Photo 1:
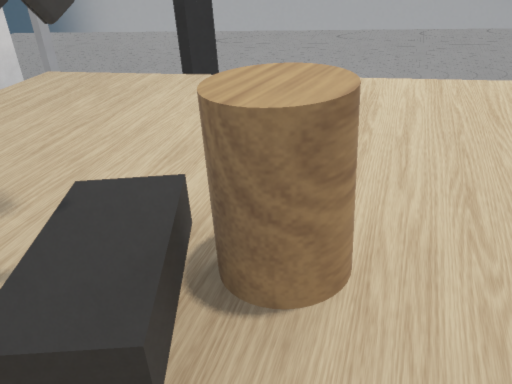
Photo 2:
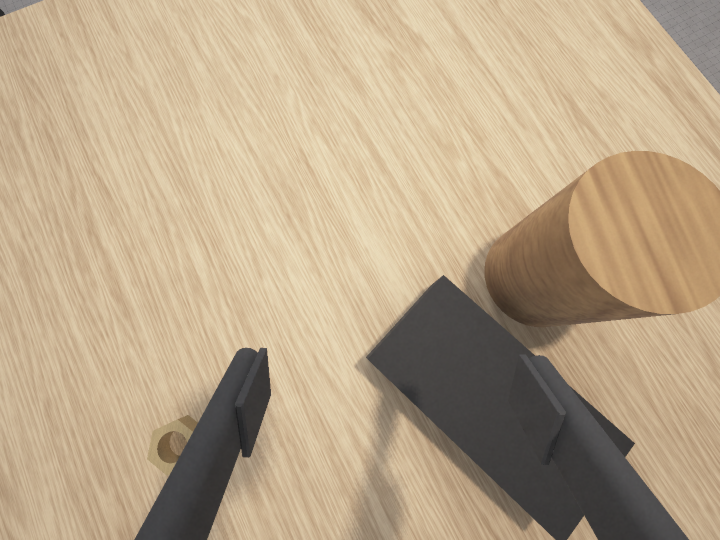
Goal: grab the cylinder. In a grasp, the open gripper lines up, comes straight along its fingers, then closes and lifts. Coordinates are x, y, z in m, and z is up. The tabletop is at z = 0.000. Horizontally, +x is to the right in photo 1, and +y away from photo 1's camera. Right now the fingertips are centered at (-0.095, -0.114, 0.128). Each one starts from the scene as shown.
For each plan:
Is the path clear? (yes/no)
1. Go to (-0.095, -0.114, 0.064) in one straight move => yes
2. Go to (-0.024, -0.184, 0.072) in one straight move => yes
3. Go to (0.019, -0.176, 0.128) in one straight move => yes
